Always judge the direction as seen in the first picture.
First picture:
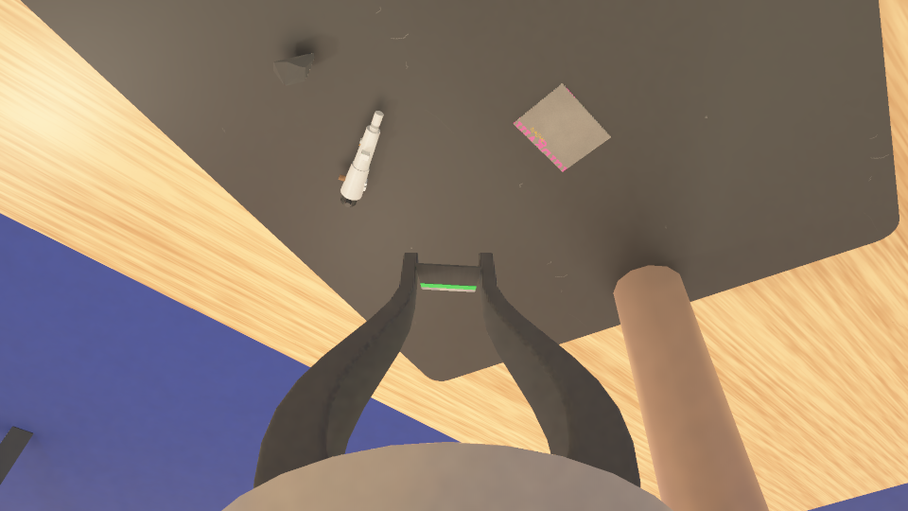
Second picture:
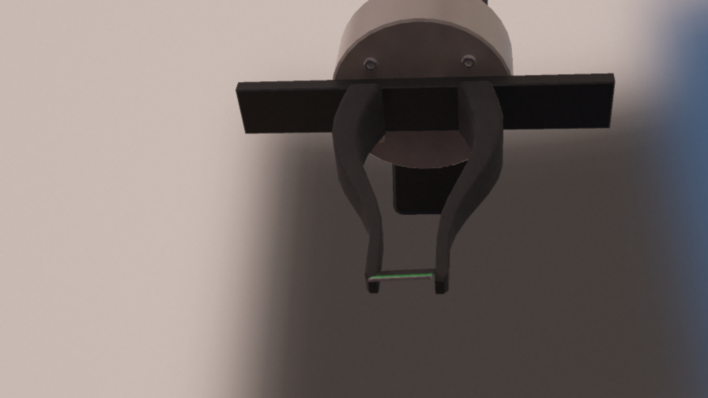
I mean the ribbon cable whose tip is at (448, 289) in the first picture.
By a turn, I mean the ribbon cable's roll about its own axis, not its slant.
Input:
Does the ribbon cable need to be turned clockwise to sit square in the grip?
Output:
No
